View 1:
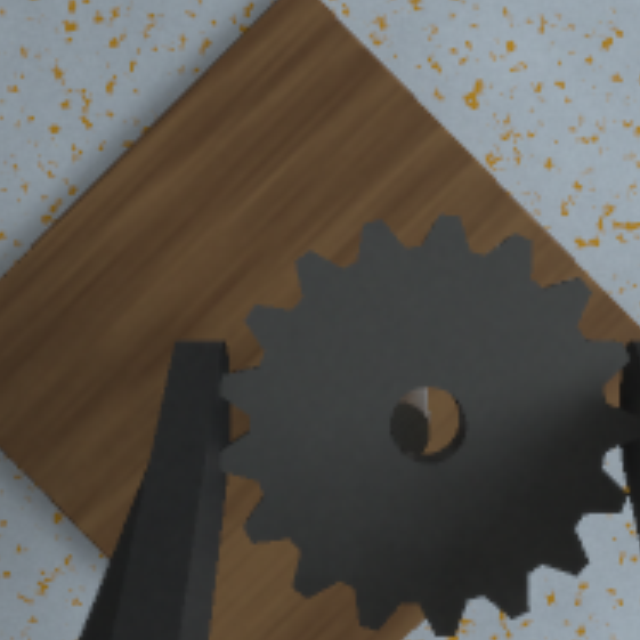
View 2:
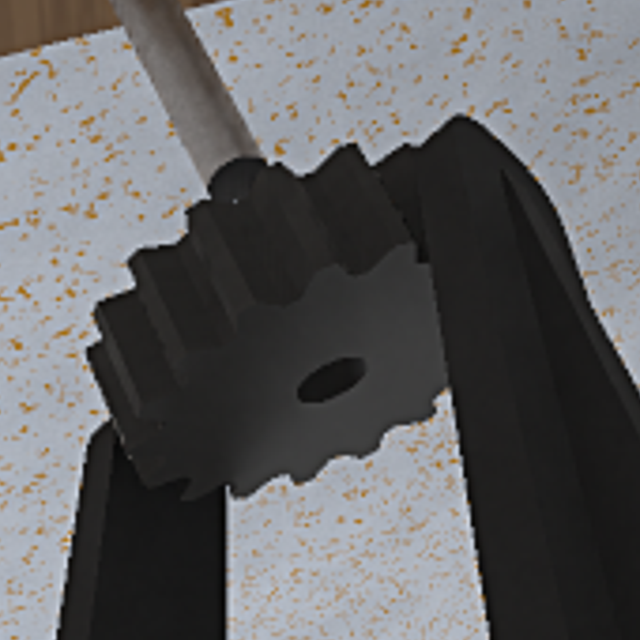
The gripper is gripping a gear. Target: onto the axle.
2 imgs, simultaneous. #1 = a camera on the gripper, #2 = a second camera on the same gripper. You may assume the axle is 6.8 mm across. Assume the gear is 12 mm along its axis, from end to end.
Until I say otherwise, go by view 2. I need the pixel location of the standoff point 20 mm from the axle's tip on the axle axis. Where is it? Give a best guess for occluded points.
(319,331)
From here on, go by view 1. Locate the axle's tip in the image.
(400,432)
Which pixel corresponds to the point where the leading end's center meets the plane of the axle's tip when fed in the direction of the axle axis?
(423,406)
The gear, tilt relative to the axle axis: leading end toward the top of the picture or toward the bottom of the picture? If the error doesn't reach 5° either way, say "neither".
neither
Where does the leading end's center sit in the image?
(423,418)
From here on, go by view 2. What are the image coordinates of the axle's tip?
(238,179)
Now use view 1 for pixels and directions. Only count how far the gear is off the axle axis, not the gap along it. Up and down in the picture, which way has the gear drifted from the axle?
Up
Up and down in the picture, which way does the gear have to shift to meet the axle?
Down
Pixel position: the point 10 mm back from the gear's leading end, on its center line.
(427,424)
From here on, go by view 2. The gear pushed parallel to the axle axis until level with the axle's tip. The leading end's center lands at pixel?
(240,203)
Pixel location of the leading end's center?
(282,284)
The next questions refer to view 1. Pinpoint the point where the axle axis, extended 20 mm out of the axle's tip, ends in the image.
(398,458)
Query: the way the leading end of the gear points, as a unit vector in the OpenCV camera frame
[0.00, 0.00, 1.00]
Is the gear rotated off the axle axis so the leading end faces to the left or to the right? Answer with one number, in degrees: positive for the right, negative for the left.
-2
